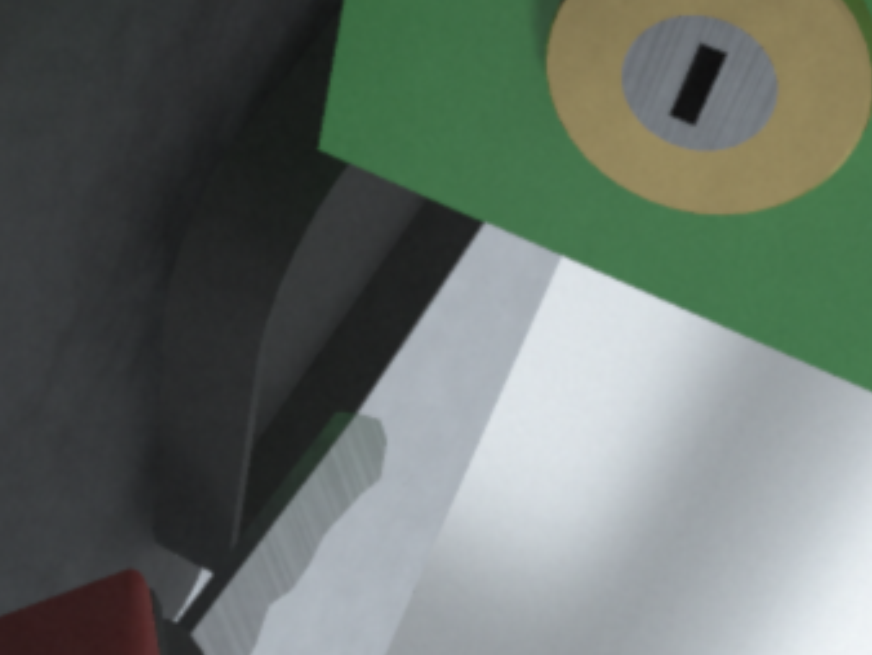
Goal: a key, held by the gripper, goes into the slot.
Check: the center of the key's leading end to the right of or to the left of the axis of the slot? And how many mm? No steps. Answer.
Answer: 8.1 mm left

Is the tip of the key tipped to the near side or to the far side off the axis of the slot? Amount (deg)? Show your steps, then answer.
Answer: If it were straight, the key would be seen about 54° from end-on
It's seen about 47° from end-on
Its tail end leans 54 - 47 = 7° to the near side, so its tip points to the far side
Final answer: 7° to the far side

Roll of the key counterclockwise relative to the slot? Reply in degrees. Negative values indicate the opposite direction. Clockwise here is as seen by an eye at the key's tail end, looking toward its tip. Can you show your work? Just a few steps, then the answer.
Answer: Across its tip, its midline runs from (362, 429) to (383, 429)
Matched to the slot, that would run from (362, 423) to (384, 434)
So it's rolled about 32° counterclockwise
Final answer: 32

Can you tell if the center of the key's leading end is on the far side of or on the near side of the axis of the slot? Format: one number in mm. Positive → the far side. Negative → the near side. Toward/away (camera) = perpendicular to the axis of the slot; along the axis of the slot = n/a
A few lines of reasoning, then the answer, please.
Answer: Tip at (373, 429), slot at (697, 85)
Gap along the axis ≈ 35.1 mm
Pushed straight in, it lands at (525, 200)
Its miss has a component of 185.4 px to the far side
Scale that way ≈ 8.21 px/mm
Offset = 185.4 / 8.21 = 22.6 mm
Final answer: 22.6
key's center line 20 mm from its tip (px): (274, 563)
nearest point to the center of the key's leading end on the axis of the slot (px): (539, 340)
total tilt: 8°
